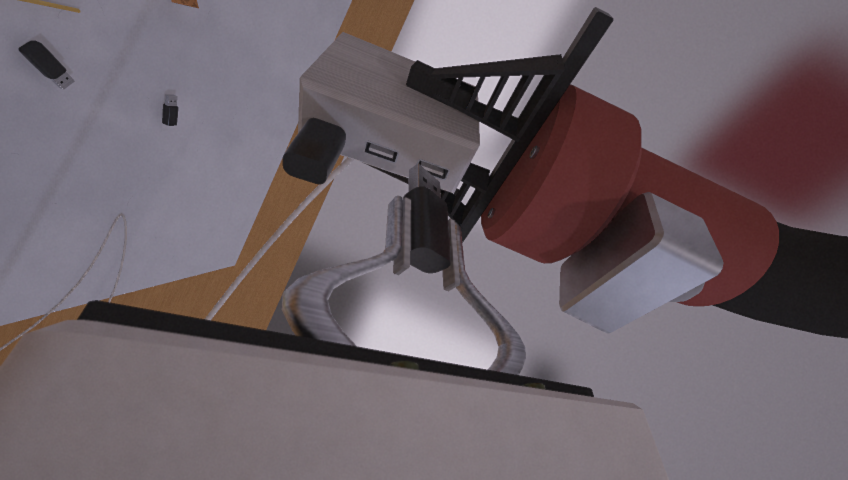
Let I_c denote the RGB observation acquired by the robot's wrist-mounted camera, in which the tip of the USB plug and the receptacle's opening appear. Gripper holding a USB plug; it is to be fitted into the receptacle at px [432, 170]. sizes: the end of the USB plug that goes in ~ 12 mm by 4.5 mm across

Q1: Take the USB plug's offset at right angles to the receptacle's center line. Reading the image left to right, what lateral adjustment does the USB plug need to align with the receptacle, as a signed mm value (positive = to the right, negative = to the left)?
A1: +2.5 mm

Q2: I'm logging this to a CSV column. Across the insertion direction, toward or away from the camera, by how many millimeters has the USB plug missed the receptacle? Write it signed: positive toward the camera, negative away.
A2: 7.3

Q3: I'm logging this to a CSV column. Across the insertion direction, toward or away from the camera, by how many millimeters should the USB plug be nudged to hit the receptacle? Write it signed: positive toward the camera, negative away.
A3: -7.3

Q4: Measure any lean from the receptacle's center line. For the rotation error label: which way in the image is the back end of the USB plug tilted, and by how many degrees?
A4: Right, 7°

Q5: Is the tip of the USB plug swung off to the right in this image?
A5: No.

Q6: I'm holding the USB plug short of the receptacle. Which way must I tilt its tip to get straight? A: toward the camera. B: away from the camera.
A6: B

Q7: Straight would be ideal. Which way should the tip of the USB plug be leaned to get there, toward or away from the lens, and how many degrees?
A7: Away from the lens, 7°

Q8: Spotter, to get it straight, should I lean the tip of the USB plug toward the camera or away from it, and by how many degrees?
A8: Away from the camera, 7°

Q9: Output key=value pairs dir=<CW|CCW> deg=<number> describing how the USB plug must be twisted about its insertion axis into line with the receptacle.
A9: dir=CCW deg=31

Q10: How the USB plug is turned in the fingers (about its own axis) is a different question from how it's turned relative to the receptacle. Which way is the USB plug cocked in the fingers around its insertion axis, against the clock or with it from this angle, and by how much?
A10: With the clock, 13°

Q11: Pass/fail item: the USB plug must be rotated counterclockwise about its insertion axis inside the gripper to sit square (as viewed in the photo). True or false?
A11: True
